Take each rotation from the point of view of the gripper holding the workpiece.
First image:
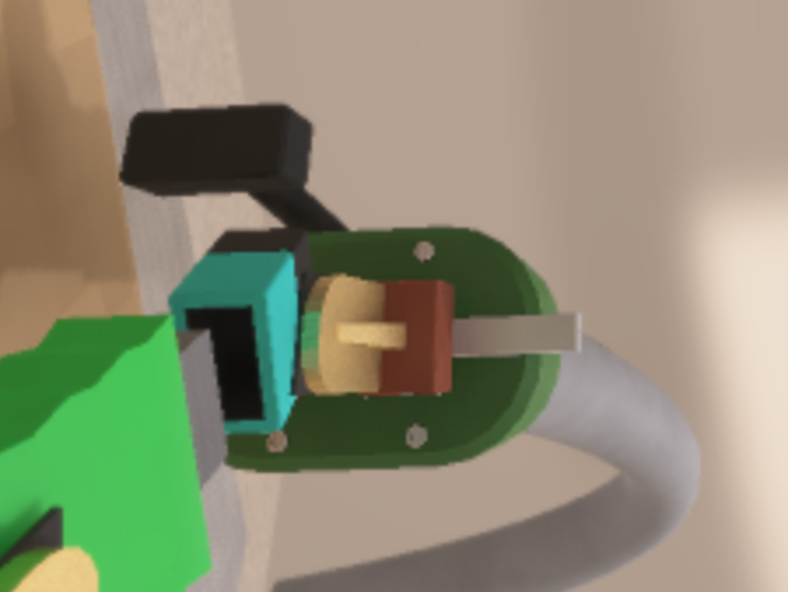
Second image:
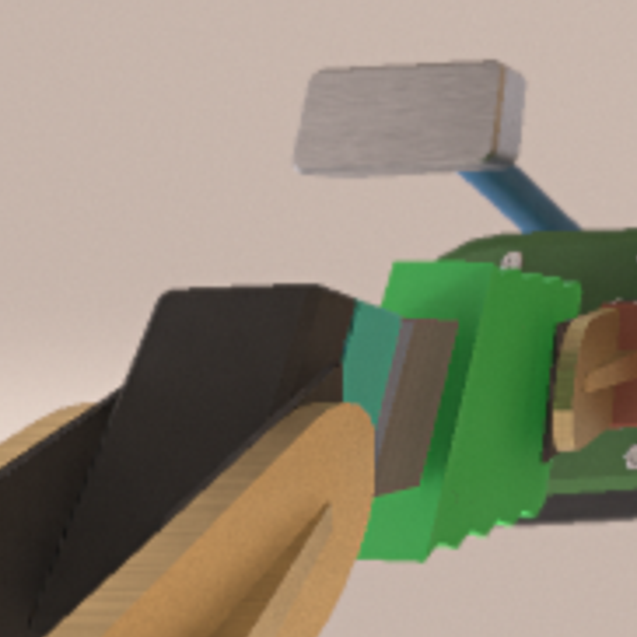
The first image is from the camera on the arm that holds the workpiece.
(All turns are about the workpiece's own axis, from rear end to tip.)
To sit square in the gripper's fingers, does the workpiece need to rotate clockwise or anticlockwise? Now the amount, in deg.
Clockwise, 4 deg
